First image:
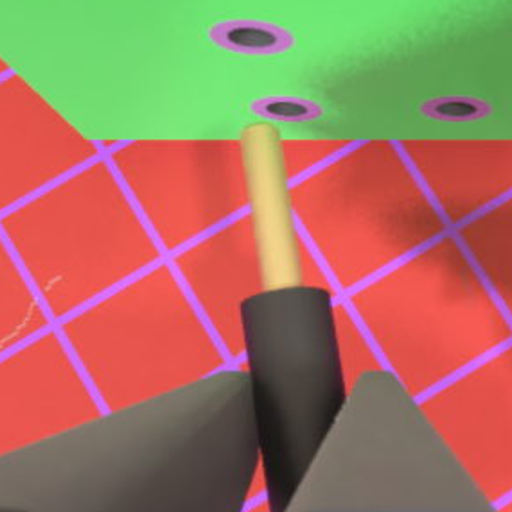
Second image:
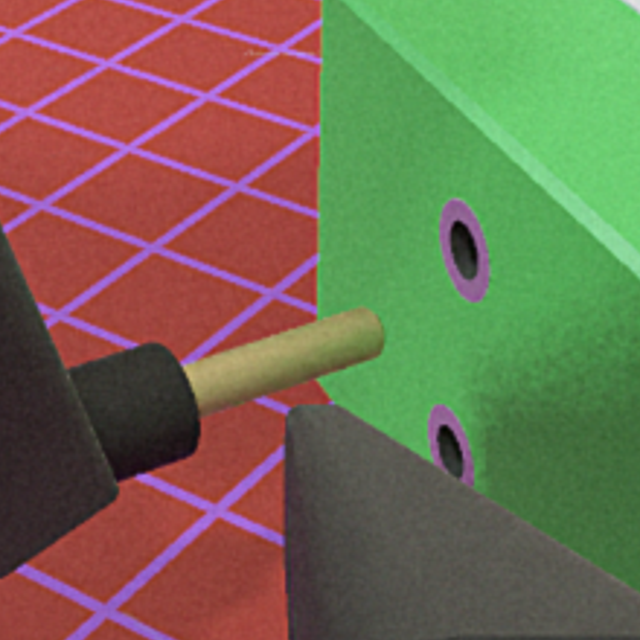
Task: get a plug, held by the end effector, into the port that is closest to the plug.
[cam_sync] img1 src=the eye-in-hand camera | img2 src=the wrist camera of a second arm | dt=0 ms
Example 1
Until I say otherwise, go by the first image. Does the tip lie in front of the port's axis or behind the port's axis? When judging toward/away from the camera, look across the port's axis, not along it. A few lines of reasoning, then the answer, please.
The first image: tip at [258, 127], port at [251, 37]
The second image: tip at [374, 330], port at [464, 250]
Let g be the gap along the axis, d the offset away from the first image's camera, and s the offset to the right in the first image
s ≈ 0.9 mm
In the first image it looks 8.6 mm out along the axis: 0.92 g + 0.4 d = 8.6
In the second image it looks 4.3 mm across the axis (down is positive): 0.67 d + 0.74 s = 4.3
Solving: g = 7.0 mm, d = 5.4 mm
Answer: behind
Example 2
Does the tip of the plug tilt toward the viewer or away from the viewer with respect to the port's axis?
away
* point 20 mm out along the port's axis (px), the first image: [244, 240]
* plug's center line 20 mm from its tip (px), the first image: [288, 320]
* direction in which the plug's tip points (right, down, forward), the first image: [-0.18, -0.96, 0.20]
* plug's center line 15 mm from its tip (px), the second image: [204, 387]
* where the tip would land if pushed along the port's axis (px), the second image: [459, 309]
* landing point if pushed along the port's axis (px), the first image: [261, 60]
